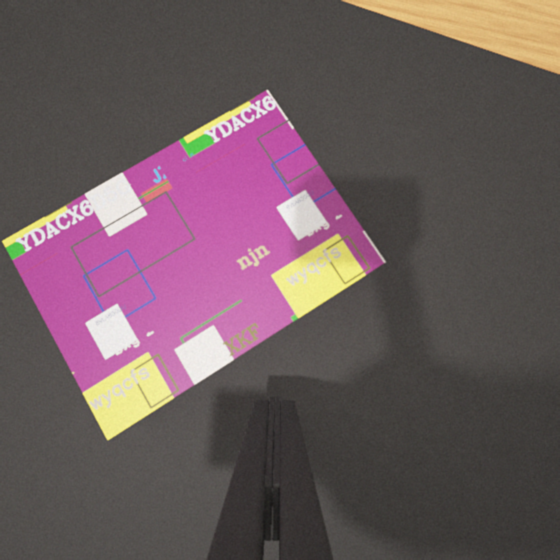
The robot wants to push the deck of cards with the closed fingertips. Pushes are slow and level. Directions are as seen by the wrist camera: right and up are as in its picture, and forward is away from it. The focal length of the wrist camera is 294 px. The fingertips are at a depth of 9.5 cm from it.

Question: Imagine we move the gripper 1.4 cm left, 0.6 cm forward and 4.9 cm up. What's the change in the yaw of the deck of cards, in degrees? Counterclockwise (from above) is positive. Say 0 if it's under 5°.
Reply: 12

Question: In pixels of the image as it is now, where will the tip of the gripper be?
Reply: (235, 267)

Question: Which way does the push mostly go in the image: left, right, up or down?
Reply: up

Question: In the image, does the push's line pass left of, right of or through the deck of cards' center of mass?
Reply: Right of it

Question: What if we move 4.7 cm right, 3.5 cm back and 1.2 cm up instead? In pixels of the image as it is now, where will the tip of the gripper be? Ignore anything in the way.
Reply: (501, 441)

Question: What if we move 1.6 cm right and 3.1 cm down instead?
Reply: (324, 513)
